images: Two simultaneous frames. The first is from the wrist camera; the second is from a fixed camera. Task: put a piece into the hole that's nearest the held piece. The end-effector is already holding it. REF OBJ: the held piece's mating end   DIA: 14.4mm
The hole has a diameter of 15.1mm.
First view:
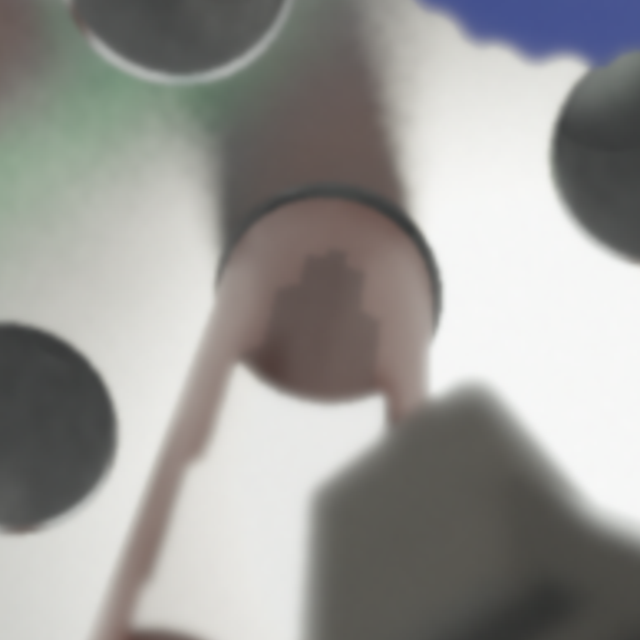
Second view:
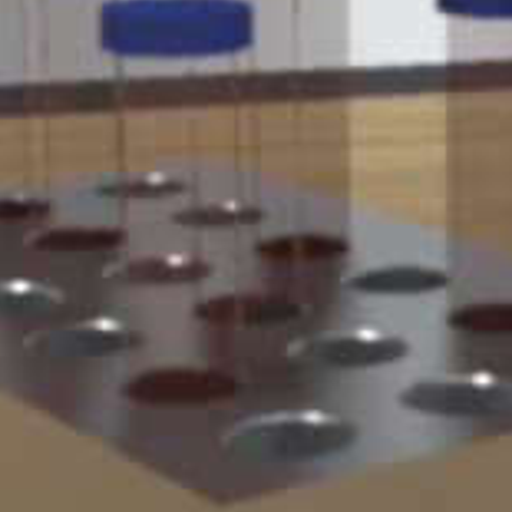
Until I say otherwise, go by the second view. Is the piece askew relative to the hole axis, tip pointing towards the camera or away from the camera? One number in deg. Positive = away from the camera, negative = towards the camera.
0
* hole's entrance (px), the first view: (328, 295)
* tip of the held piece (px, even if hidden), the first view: (326, 297)
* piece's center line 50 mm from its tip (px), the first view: (273, 594)
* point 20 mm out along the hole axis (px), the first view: (313, 386)
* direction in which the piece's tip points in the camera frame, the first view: [0.05, -0.24, 0.97]
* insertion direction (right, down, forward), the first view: [0.05, -0.24, 0.97]
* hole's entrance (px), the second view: (249, 308)
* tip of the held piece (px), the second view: (248, 307)
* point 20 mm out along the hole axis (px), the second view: (246, 167)
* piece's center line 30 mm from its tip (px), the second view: (244, 94)
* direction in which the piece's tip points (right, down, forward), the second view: [-0.01, 0.98, 0.20]
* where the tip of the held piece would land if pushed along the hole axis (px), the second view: (248, 308)
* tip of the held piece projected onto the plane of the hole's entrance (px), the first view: (326, 297)
